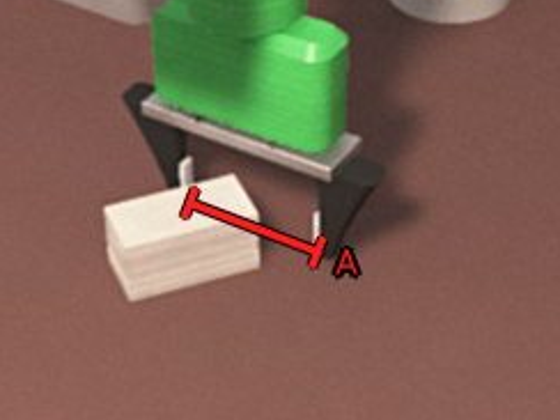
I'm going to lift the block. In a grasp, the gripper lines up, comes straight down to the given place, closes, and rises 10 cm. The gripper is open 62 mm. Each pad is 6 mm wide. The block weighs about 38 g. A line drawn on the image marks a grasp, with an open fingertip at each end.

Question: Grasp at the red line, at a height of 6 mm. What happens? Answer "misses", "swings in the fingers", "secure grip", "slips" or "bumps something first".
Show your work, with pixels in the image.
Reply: Open fingertips: [189, 203] and [317, 251]
Way in: clear.
The fingers overlap it by 21 mm from their tips.
They meet a corner or a slope.
That's too steep for friction to hold.
Answer: slips
